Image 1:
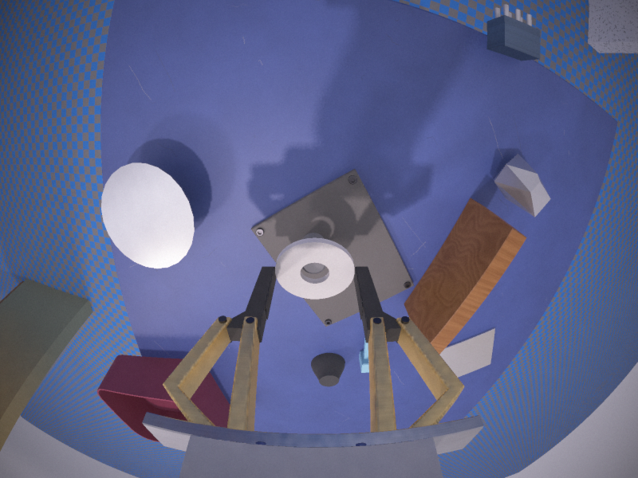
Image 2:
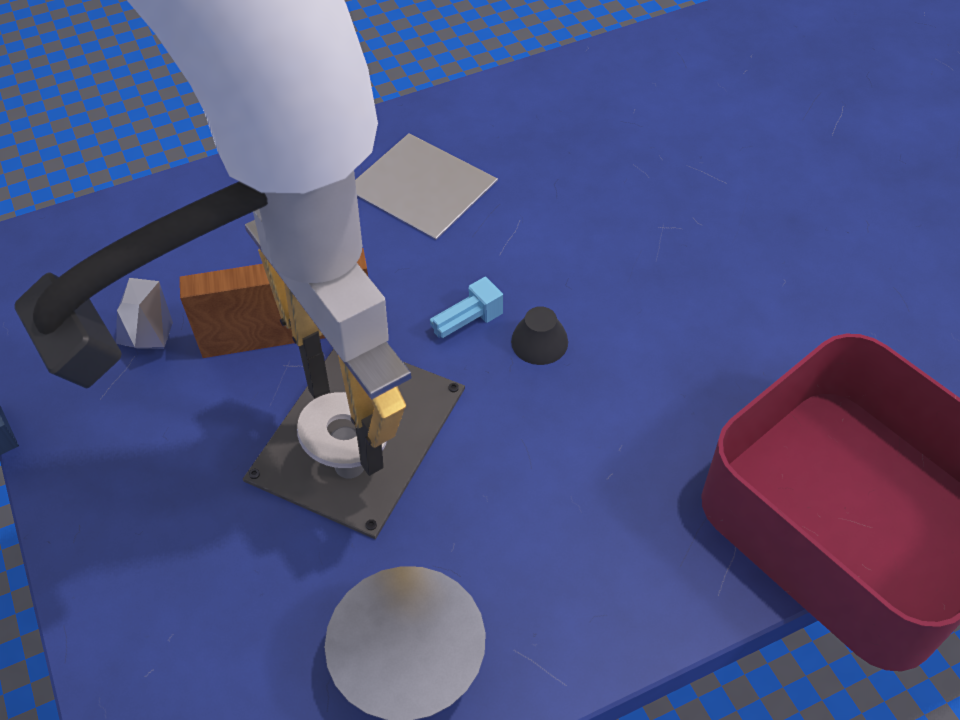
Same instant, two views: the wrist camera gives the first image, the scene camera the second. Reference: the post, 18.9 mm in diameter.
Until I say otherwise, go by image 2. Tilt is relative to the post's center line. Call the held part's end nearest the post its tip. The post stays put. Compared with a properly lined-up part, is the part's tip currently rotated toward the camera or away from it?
The tip is rotated 3.1° toward the camera.

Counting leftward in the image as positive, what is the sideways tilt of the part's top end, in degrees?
-11.3°
